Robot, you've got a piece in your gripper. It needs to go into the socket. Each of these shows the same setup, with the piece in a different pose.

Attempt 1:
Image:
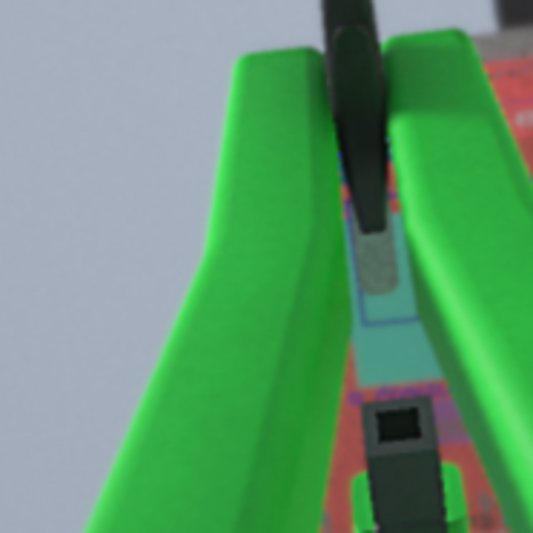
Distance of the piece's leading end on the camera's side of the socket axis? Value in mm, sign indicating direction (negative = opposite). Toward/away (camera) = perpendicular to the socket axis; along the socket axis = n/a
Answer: -5.2
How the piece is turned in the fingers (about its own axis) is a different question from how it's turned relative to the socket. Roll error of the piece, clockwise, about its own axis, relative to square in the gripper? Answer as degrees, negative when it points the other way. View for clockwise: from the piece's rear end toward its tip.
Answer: 0
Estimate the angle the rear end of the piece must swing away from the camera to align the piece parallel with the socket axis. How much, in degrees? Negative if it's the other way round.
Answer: -3
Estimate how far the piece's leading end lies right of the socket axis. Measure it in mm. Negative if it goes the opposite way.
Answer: -0.2
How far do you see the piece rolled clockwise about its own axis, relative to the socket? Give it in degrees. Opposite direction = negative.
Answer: 0
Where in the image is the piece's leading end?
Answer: (379, 287)

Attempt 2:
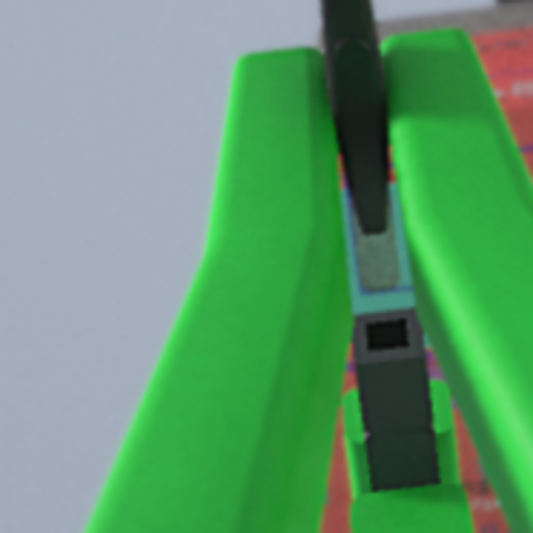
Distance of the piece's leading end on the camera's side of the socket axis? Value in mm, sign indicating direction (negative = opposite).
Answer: 0.0
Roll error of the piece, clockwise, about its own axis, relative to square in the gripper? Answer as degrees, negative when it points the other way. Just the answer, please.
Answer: 0
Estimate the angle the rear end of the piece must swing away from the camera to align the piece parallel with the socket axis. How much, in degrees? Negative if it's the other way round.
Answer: 0
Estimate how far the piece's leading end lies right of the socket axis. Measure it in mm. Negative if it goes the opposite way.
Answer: 0.0
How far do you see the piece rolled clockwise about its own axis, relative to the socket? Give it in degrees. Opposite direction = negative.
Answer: 0
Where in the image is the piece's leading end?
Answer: (380, 283)

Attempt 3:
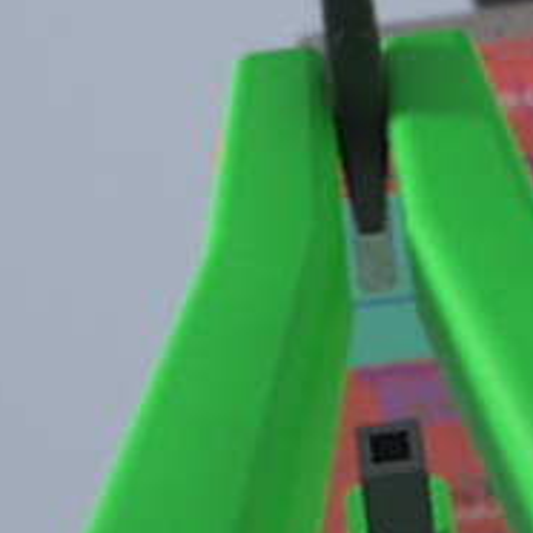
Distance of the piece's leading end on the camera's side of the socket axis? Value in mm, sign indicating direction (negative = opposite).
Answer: 2.0
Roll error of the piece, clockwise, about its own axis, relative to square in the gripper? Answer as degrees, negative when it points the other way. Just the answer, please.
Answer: 0
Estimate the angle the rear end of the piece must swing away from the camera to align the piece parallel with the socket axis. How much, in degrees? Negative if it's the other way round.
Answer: -3
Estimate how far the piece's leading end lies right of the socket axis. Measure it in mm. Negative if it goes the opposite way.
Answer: 0.8
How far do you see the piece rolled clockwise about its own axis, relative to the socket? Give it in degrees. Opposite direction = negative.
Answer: 1
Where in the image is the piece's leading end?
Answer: (377, 286)

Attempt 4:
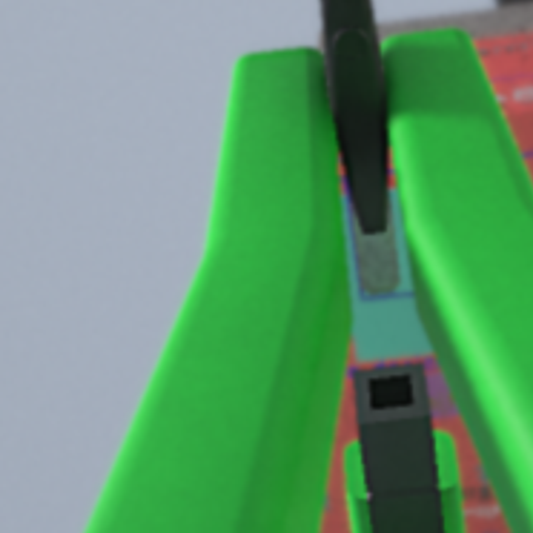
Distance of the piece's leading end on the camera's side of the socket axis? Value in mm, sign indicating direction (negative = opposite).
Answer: -4.9
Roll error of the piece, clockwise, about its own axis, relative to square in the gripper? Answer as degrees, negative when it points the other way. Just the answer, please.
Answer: 0
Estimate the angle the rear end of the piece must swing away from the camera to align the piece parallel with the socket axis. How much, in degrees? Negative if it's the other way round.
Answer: -3
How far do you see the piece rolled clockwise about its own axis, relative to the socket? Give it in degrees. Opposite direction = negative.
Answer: 0
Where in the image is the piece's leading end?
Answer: (380, 286)

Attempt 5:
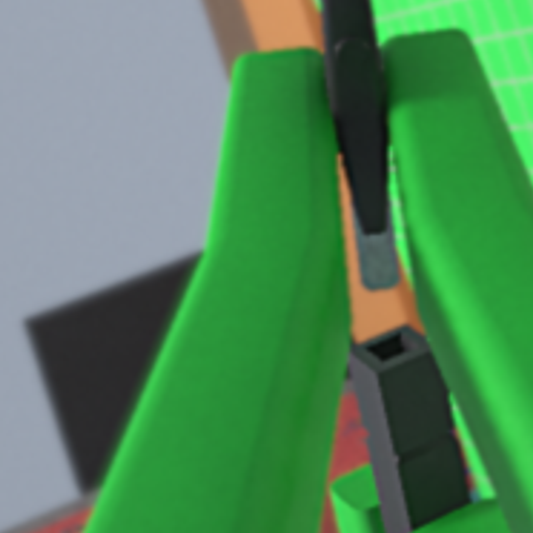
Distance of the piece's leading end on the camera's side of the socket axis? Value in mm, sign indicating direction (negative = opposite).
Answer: 2.1
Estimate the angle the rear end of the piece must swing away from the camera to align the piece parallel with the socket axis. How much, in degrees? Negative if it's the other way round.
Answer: 16
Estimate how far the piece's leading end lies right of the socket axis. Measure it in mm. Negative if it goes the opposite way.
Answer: 0.3
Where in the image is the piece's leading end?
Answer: (380, 283)

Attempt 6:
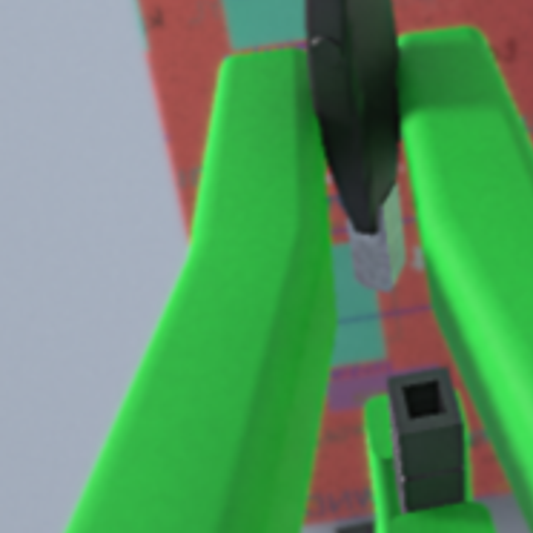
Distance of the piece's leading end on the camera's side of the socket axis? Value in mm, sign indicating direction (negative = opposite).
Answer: 1.9
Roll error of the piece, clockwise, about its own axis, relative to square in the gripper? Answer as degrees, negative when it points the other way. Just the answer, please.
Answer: 25
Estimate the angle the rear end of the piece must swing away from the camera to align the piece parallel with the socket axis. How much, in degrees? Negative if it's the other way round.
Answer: -14
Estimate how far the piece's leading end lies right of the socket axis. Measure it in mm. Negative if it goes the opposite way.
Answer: -3.1
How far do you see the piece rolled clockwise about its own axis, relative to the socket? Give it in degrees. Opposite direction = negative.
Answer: 30
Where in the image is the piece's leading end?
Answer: (382, 282)

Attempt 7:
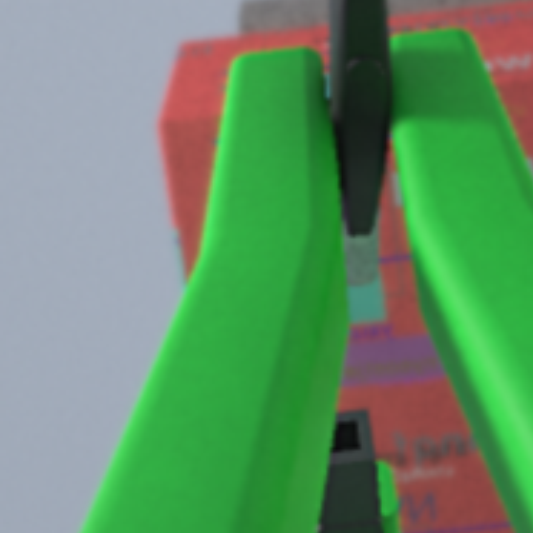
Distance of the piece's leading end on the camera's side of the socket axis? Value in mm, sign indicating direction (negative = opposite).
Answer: 1.9
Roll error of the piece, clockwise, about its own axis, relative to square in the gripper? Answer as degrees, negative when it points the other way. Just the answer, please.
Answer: -1
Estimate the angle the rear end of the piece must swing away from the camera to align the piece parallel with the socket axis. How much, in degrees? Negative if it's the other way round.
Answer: 4
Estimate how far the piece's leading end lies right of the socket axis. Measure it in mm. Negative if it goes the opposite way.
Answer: 3.2
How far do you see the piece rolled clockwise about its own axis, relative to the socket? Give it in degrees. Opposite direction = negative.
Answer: 2
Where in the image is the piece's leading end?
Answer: (357, 277)

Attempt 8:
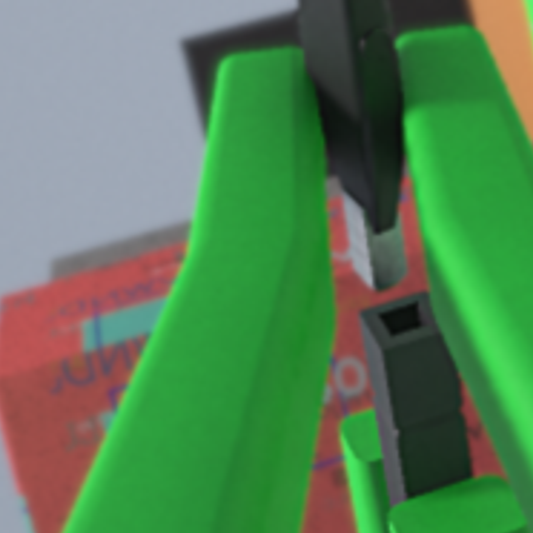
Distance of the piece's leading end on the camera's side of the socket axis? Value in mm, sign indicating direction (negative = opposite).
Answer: -3.5
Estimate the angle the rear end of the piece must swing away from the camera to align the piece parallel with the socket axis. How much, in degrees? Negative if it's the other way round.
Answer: 7
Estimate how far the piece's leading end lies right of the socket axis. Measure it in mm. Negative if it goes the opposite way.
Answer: -1.5
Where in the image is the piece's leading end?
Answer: (382, 283)
